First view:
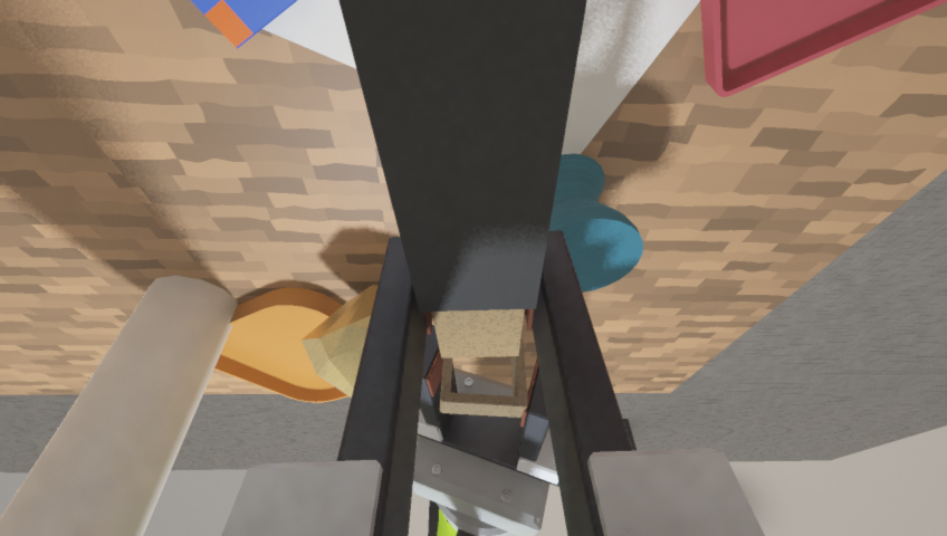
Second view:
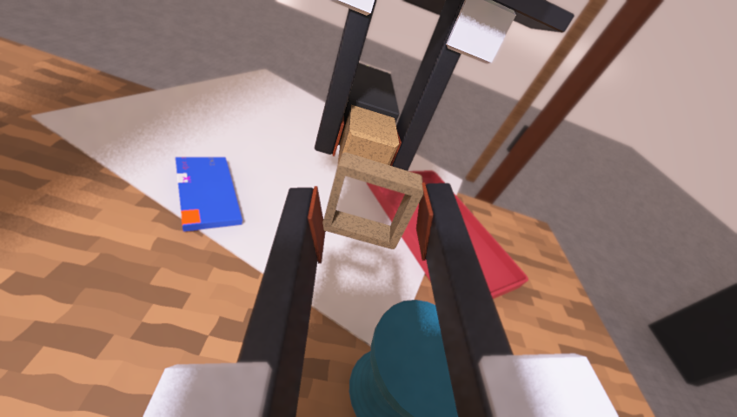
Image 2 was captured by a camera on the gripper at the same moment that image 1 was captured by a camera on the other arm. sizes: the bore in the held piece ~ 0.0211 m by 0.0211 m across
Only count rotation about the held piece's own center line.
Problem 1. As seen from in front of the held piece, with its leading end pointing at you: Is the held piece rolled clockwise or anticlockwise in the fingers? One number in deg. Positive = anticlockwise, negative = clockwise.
18

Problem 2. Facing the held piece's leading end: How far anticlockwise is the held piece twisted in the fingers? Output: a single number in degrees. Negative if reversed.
18

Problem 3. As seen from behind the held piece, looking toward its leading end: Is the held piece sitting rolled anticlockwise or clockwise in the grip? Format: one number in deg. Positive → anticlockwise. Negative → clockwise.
-18
